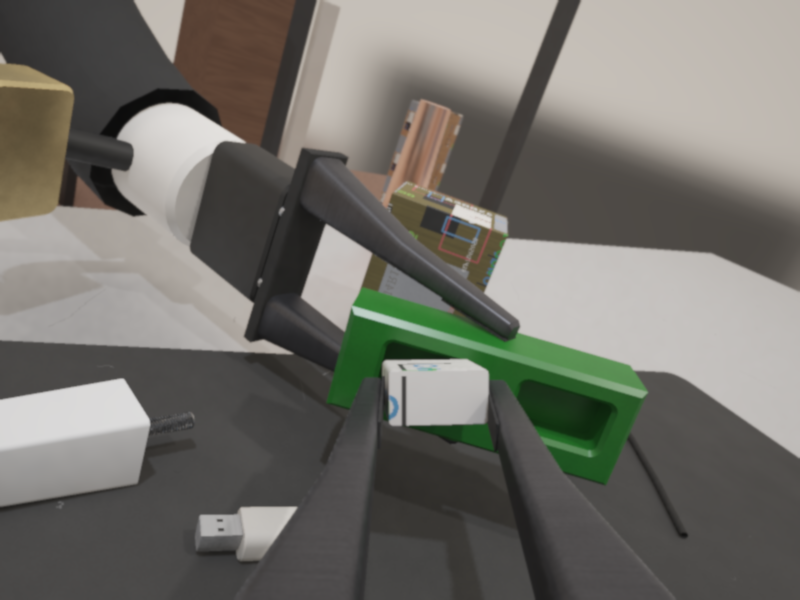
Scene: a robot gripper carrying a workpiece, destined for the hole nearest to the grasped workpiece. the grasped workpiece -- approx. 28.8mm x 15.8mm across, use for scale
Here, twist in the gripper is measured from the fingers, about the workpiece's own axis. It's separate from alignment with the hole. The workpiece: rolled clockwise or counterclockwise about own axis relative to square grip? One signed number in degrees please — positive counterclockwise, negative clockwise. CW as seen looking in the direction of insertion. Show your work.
Across its leading end, its midline runs from [382, 384] to [469, 383]
Square in the fingers, that would run from [382, 384] to [469, 384]
So it's rolled about 1° counterclockwise
Final answer: 1
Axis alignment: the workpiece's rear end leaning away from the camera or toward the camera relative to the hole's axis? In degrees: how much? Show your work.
Leading end at [426, 384]
20 mm back along its center line: [436, 394]
If it were straight, that would be at [422, 413]
The difference has a component of 18.5 px toward the camera
At about 3.06 px/mm, that's 18.5 / 3.06 = 6.0 mm
Its rear end leans asin(6.0 / 20) = 17° that way, so its leading end points away from the camera
Final answer: toward, 17°
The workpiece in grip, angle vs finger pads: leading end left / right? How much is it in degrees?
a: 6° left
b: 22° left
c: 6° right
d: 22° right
a
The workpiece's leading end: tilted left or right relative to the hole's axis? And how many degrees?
left, 9°
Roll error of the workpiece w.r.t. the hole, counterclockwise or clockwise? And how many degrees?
counterclockwise, 15°
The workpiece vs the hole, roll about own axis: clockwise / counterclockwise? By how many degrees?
counterclockwise, 15°
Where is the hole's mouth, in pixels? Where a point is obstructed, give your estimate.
[425, 379]
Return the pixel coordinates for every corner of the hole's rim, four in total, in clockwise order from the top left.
[387, 341], [478, 368], [462, 415], [374, 389]
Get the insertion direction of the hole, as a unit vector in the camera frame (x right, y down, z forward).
[0.10, -0.29, 0.95]
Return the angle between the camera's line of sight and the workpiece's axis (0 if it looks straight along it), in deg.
12°
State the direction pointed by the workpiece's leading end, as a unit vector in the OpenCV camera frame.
[-0.10, -0.01, 1.00]
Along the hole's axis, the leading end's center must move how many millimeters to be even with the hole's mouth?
4.9 mm
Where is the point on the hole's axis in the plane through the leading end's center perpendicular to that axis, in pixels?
[424, 385]
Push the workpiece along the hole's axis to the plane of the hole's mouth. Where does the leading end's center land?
[427, 377]
